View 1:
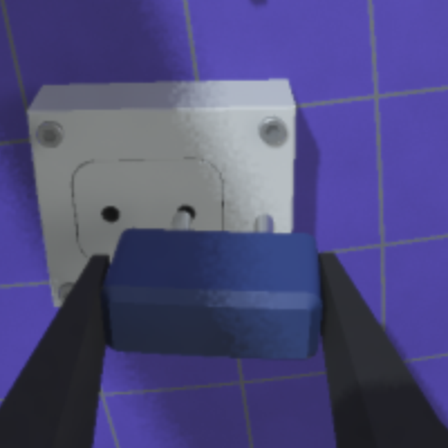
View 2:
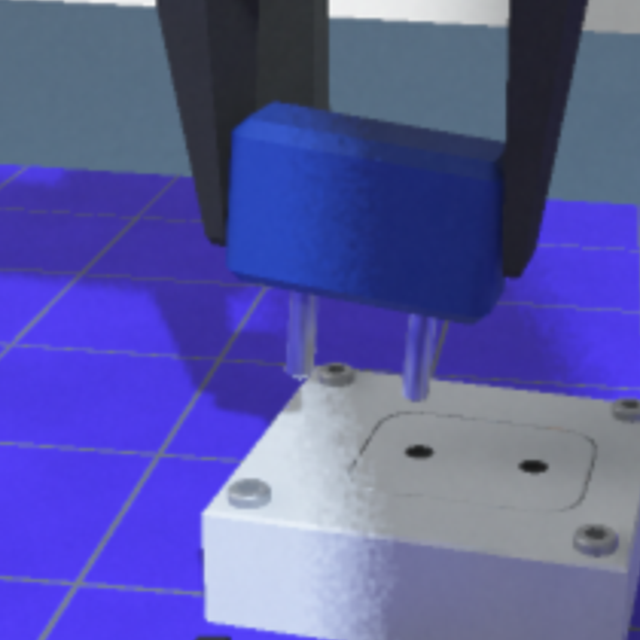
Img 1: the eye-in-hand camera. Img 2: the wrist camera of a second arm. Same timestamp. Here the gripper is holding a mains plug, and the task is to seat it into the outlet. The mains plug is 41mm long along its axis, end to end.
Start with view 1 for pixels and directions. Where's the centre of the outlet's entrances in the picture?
(148, 213)
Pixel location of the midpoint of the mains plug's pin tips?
(223, 219)
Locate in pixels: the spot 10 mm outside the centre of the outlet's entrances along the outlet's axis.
(145, 234)
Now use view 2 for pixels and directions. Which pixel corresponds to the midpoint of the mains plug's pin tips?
(356, 385)
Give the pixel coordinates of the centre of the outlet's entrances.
(476, 459)
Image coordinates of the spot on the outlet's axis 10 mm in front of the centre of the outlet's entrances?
(478, 403)
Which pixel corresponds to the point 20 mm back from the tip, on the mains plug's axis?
(367, 266)
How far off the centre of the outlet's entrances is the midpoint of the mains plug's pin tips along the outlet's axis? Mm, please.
13.1 mm
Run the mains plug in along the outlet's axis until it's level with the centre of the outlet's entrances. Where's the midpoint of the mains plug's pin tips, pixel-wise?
(356, 459)
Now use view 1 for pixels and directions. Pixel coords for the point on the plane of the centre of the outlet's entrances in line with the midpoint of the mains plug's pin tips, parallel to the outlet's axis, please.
(222, 193)
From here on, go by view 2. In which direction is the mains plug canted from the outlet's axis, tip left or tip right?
Left
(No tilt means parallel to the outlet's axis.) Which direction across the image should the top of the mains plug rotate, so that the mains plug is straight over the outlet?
Left
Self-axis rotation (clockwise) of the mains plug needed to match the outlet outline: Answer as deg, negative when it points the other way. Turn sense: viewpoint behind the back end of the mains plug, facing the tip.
-1
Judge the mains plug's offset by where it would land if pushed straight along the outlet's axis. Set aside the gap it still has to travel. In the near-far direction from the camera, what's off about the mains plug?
It's too near the camera.
